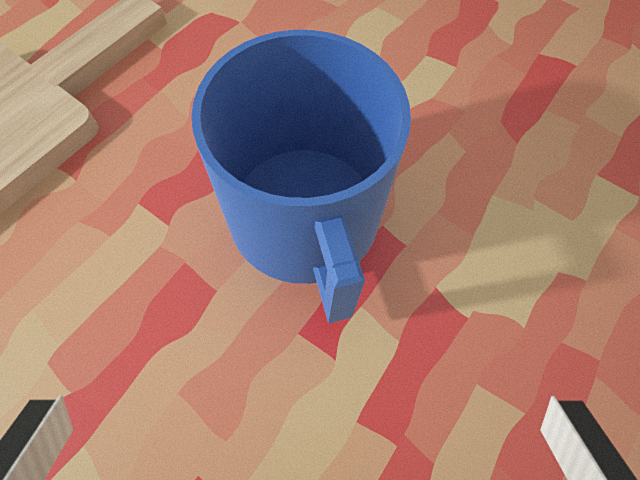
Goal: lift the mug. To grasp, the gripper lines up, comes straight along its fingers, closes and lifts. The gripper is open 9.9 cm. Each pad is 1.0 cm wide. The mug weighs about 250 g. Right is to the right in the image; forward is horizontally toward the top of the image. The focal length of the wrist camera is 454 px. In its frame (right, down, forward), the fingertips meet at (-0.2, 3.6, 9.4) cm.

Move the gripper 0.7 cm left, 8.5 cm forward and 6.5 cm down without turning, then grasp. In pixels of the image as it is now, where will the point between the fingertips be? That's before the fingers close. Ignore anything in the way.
(293, 199)

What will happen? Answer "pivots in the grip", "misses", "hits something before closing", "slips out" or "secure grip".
secure grip

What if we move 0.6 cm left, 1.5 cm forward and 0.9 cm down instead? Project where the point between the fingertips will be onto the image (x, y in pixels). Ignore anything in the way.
(286, 349)

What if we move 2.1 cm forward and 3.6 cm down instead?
(309, 344)

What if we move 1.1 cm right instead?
(362, 412)

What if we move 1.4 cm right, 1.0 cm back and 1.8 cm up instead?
(395, 470)

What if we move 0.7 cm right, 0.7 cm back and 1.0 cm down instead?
(340, 451)

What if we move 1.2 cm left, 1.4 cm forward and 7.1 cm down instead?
(277, 381)
